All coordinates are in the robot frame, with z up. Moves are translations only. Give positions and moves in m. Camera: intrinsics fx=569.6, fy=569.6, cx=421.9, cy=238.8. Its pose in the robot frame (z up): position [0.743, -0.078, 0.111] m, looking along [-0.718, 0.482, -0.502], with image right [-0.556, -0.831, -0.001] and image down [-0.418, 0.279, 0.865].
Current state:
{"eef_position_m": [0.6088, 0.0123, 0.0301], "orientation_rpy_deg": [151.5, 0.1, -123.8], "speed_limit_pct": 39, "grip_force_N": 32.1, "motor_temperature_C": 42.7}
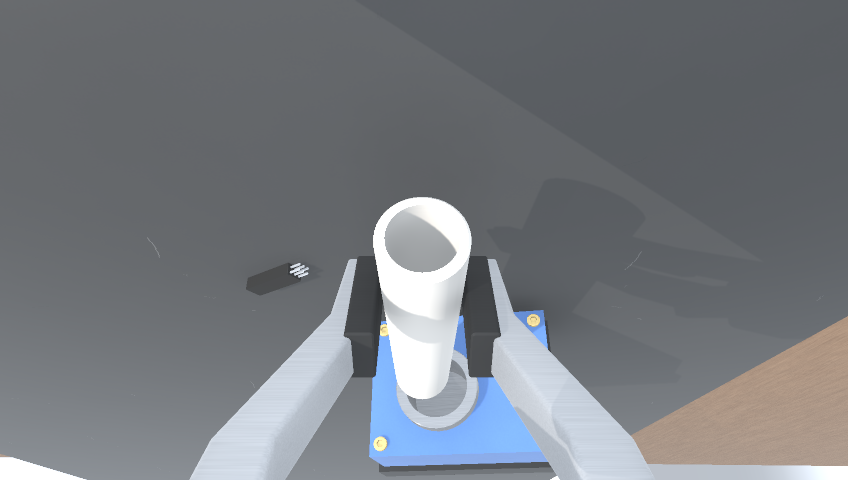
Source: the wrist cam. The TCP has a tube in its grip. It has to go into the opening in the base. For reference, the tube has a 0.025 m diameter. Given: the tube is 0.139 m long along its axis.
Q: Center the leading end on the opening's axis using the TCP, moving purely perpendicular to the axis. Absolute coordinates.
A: [0.6067, 0.0075, 0.0345]
